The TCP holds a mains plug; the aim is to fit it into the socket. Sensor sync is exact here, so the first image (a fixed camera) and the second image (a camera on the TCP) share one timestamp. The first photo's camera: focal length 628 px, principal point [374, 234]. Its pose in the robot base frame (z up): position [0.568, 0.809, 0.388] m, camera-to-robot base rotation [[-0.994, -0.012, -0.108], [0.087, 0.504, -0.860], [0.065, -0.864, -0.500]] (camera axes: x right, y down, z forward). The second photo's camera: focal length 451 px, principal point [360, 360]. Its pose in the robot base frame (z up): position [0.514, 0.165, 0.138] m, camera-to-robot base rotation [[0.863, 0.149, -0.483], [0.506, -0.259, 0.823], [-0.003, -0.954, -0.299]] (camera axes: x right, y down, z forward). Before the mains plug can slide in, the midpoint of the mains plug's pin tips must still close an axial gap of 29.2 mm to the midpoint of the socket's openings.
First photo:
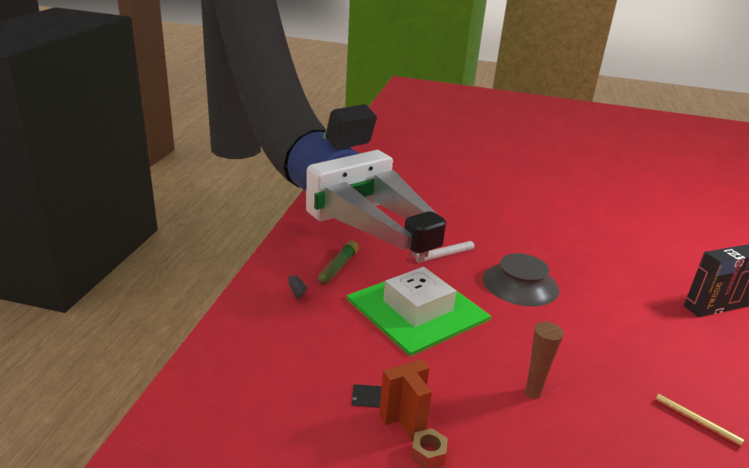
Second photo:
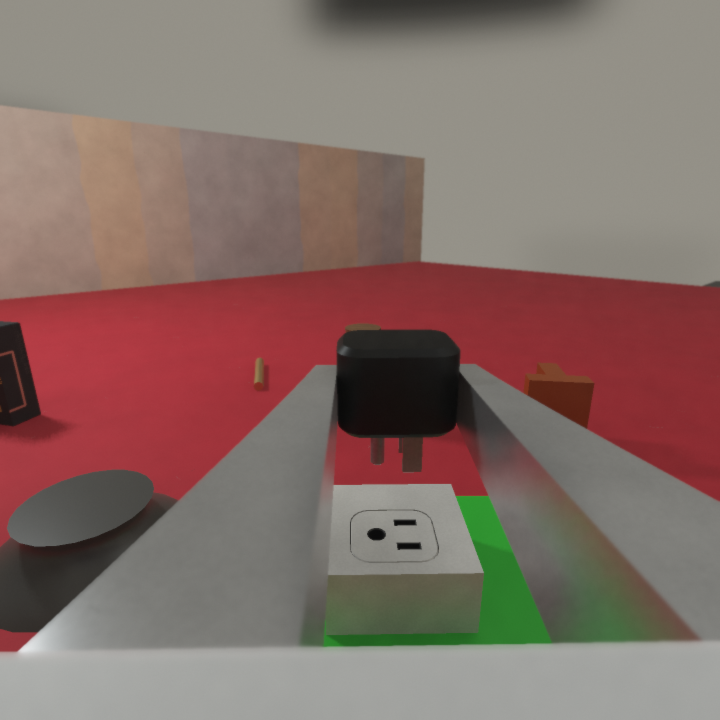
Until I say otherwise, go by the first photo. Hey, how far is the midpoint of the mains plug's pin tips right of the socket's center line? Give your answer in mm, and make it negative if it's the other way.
0.1
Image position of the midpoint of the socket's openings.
[418, 282]
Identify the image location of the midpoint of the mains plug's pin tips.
[421, 257]
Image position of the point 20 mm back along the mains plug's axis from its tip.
[423, 240]
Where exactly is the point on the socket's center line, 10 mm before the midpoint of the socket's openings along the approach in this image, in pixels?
[419, 273]
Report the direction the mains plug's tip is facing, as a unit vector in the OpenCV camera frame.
[-0.07, 0.86, 0.50]
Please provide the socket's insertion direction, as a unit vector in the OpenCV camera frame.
[-0.06, 0.86, 0.50]
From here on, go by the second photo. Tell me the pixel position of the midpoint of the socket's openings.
[392, 533]
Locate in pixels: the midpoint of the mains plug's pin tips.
[394, 461]
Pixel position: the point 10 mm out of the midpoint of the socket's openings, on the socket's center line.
[393, 510]
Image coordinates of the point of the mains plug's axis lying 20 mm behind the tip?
[395, 408]
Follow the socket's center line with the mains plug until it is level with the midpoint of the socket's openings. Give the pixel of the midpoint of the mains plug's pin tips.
[392, 533]
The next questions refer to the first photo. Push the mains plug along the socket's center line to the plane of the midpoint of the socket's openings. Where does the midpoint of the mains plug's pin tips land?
[418, 282]
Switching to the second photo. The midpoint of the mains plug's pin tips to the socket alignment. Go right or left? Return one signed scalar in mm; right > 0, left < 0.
0.0
